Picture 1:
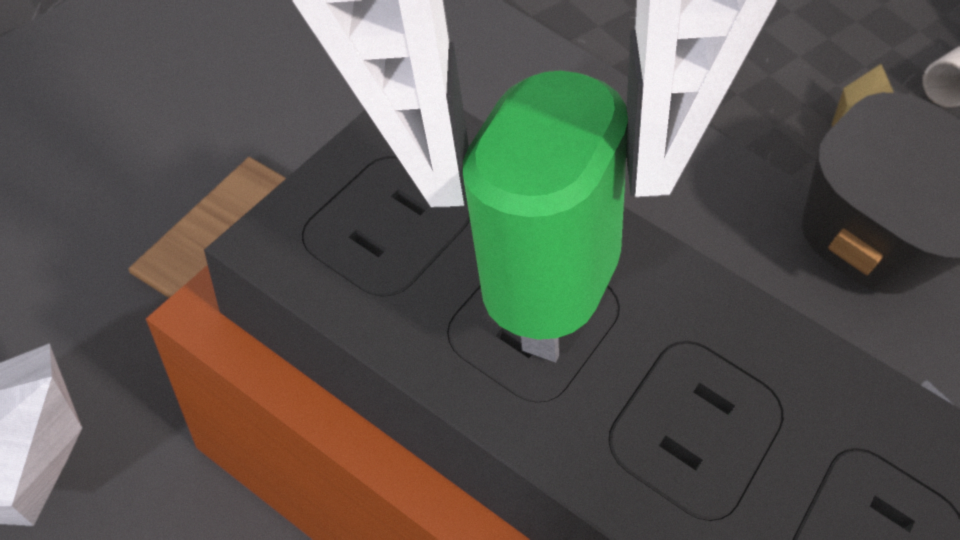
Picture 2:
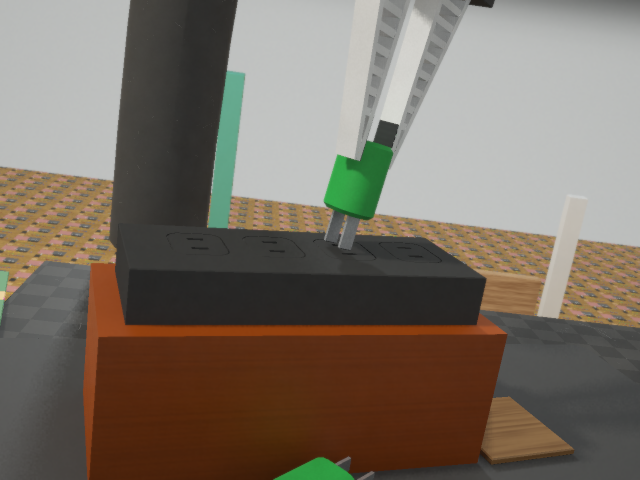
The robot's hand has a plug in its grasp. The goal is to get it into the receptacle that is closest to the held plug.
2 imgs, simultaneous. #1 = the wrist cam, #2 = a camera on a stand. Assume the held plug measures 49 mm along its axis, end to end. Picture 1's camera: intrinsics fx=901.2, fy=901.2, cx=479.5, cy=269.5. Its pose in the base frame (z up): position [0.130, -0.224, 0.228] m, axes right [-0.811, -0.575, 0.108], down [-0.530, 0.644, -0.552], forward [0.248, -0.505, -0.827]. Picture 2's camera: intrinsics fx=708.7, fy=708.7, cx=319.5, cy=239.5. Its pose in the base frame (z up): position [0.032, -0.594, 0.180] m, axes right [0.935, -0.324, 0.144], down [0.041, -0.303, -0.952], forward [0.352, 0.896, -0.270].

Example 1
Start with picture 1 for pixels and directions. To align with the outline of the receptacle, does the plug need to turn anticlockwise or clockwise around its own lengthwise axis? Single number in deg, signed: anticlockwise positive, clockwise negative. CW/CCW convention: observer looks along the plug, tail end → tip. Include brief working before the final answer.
Across its tip, its midline runs from [538, 320] to [571, 331]
Matched to the receptacle, that would run from [540, 317] to [570, 333]
So it's rolled about 10° anticlockwise
Answer: -10
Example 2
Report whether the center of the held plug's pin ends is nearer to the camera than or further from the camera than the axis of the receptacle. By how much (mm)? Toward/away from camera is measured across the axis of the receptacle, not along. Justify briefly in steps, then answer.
Picture 1: tip at [555, 325], receptacle at [535, 318]
Picture 2: tip at [336, 245], receptacle at [344, 249]
Let g be the gap along the axis, d the offset away from picture 1's camera, and s the offset to the right in picture 1
s ≈ 3.7 mm
In picture 1 it looks -0.1 mm out along the axis: 0.53 g + 0.85 d - 0.02 s = -0.1
In picture 2 it looks 1.2 mm out along the axis: 0.96 g - 0.21 d - 0.18 s = 1.2
Solving: g = 1.7 mm, d = -1.1 mm
Answer: Nearer, 1.1 mm
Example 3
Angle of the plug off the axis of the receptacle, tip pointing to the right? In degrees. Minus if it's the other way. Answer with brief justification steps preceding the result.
Tip at [555, 325]
30 mm back along its center line: [550, 220]
If it were straight, that would be at [590, 226]
The difference has a component of 40.0 px to the left
At about 6.62 px/mm, that's 40.0 / 6.62 = 6.0 mm
Its tail end leans asin(6.0 / 30) = 12° that way, so its tip points to the right
Answer: +12
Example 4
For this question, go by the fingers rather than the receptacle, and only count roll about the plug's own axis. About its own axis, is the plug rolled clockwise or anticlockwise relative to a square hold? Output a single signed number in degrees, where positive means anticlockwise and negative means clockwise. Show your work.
Across its tip, its midline runs from [538, 320] to [571, 331]
Square in the fingers, that would run from [537, 326] to [572, 324]
So it's rolled about 25° clockwise
Answer: -25
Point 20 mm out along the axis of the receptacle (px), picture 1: [554, 256]
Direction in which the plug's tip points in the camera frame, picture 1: [0.09, 0.59, 0.81]
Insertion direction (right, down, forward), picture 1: [-0.11, 0.55, 0.83]
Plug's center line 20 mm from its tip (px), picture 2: [349, 203]
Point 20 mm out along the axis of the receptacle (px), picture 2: [351, 207]
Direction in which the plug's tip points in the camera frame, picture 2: [-0.29, 0.95, 0.12]
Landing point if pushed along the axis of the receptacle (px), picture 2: [336, 249]
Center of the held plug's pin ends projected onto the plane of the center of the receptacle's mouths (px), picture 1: [553, 330]
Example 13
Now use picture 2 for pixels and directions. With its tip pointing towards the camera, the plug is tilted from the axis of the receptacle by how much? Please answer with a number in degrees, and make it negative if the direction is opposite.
+9
